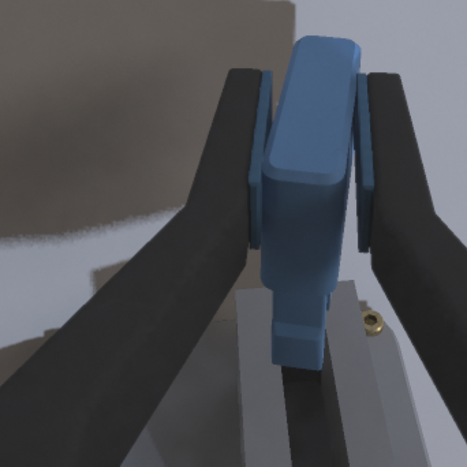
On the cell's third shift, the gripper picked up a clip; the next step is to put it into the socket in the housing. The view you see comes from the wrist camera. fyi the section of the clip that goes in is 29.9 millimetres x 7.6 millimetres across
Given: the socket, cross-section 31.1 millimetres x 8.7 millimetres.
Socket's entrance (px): (310,393)
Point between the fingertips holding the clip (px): (313,101)
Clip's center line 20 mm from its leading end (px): (312,201)

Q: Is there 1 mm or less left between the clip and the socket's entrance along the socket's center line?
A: No
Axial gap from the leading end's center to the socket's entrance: 15.3 mm
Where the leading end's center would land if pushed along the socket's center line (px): (305,357)
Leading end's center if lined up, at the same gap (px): (313,329)

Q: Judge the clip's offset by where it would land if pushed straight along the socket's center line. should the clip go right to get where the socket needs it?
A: yes

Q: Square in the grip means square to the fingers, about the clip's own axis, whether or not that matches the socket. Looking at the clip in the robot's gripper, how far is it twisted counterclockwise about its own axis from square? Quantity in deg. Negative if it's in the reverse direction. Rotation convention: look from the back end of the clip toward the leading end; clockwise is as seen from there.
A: -6.1

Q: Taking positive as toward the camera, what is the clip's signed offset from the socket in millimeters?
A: -6.7 mm

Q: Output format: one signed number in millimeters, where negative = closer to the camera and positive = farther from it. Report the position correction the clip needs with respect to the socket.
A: -6.7

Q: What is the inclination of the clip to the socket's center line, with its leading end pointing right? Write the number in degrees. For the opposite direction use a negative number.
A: -0.4

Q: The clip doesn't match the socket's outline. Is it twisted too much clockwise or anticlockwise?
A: clockwise
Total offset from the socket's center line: 6.8 mm
